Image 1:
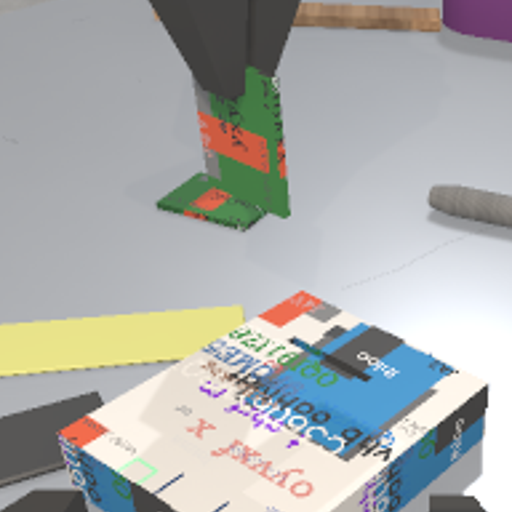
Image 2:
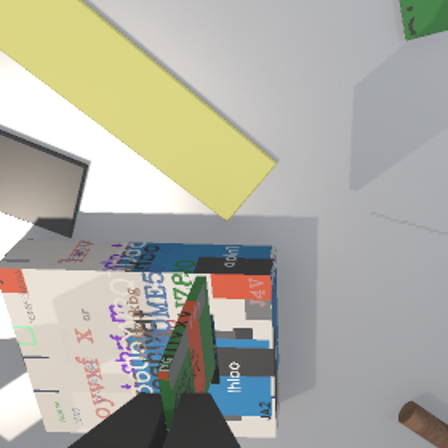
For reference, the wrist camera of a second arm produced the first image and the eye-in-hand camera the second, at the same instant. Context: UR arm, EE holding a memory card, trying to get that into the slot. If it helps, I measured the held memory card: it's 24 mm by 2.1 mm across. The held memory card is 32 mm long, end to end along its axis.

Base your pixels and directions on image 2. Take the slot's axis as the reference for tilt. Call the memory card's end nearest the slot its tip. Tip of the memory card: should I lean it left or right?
Left.
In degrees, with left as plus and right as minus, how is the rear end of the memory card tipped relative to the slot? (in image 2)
+2°
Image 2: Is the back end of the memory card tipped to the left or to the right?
left
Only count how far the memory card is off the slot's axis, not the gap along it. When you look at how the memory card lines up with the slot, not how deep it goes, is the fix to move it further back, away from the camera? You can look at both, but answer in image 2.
Yes
